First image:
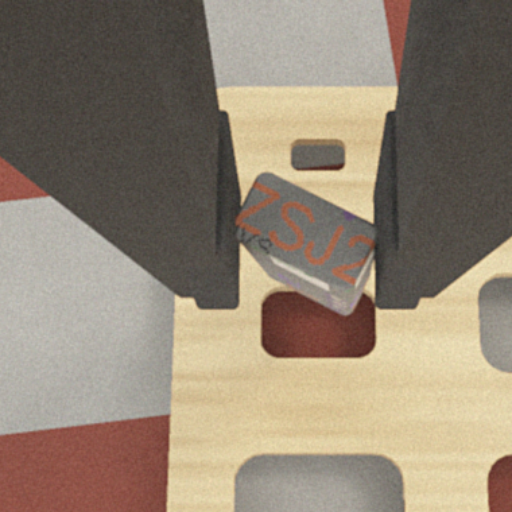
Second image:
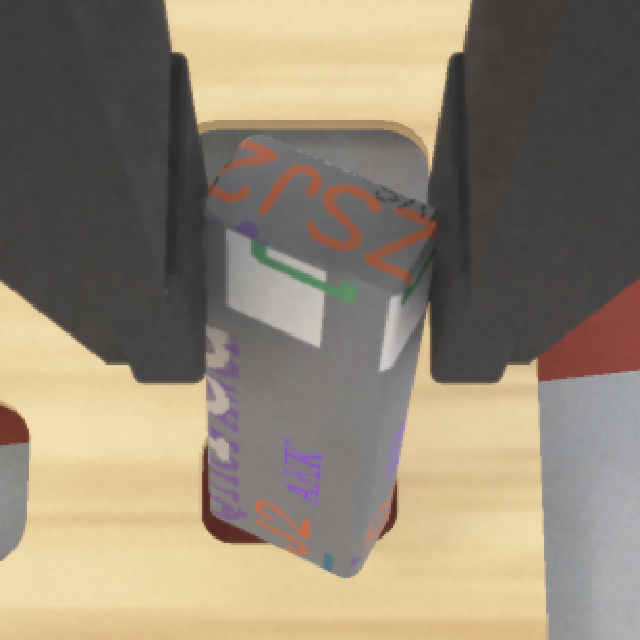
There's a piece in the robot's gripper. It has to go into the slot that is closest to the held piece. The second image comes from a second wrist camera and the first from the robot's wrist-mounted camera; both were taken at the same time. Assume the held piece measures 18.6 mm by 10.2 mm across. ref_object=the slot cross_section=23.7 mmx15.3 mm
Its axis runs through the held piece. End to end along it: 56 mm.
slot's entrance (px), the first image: (318, 322)
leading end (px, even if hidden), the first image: (318, 273)
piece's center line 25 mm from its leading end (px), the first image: (313, 257)
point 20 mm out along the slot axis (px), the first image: (319, 290)
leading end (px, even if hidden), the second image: (298, 512)
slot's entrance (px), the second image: (298, 481)
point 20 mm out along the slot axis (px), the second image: (296, 437)
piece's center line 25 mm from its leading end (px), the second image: (307, 399)
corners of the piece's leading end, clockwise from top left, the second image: (248, 447), (387, 513), (351, 579), (209, 511)
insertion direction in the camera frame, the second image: [0.00, 0.27, 0.96]
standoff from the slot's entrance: 1.16 cm
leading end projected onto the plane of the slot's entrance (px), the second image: (300, 534)
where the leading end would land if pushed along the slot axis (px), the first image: (317, 292)
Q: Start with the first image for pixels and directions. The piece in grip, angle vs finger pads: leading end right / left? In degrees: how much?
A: right, 3°
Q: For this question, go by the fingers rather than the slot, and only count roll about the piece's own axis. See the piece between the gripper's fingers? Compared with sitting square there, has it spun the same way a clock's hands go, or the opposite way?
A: It has spun the same way as a clock's hands, by 27°.
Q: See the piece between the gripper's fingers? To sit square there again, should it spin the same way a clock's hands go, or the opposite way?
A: It should spin the opposite way to a clock's hands, by 27°.
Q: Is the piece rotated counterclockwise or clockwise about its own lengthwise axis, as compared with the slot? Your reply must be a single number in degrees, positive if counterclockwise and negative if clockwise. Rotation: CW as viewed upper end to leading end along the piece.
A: -27
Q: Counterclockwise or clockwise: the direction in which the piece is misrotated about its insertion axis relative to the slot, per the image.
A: clockwise
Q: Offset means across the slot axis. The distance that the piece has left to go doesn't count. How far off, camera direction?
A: 6.5 mm too far from the camera.
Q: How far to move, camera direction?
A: 6.5 mm toward the camera.
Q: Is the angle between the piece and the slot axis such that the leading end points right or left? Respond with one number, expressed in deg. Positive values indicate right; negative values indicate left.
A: 2
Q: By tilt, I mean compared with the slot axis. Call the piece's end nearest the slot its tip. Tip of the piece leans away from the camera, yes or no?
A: Yes
